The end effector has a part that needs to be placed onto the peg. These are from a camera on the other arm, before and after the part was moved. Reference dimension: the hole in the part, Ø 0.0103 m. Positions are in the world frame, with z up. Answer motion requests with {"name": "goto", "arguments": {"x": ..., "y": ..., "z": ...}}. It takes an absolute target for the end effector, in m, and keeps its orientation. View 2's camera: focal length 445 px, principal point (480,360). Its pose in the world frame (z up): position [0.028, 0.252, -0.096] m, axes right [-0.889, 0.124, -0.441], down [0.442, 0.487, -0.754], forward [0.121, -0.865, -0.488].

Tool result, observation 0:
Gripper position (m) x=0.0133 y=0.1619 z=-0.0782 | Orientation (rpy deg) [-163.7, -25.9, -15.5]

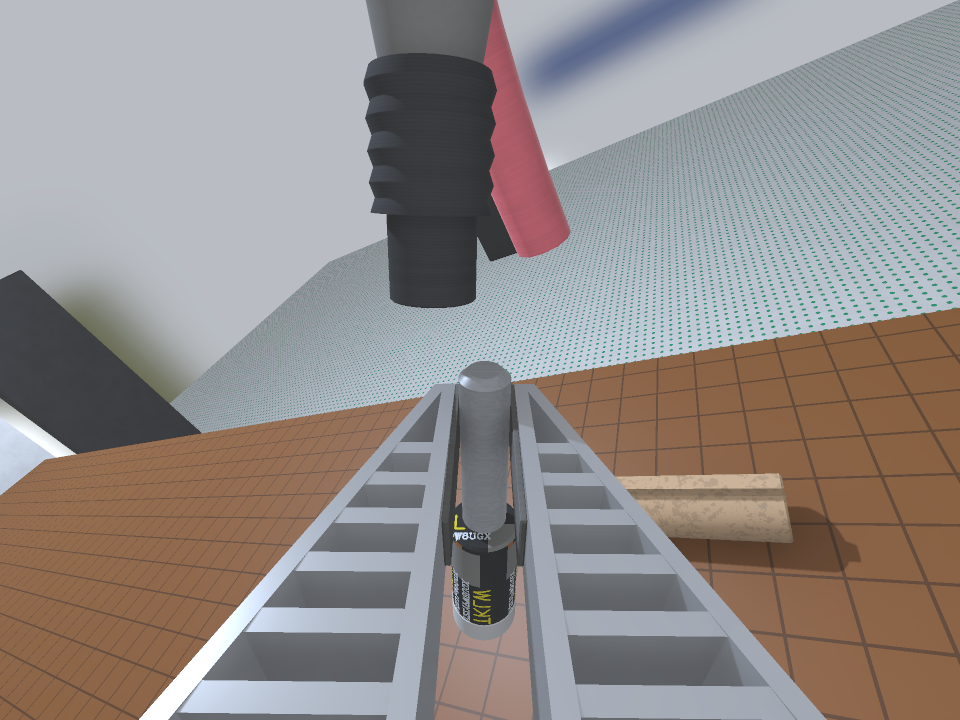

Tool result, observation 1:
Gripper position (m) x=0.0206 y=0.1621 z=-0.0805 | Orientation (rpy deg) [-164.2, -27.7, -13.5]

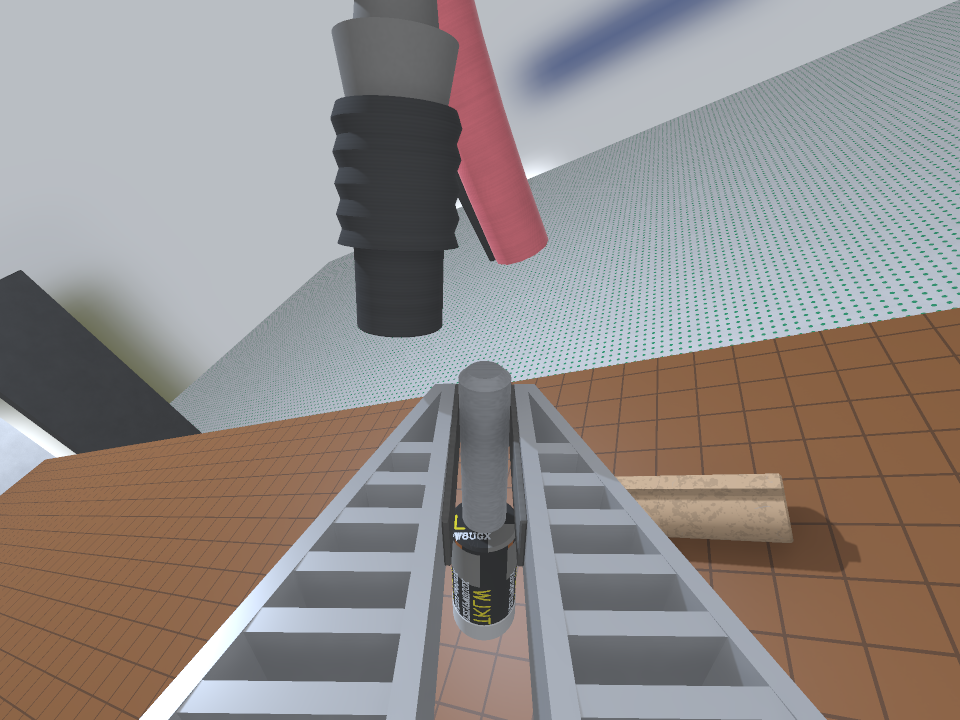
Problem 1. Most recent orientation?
[-164.2, -27.7, -13.5]
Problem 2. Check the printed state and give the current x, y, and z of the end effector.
x=0.0206 y=0.1621 z=-0.0805
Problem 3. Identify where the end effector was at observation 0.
x=0.0133 y=0.1619 z=-0.0782
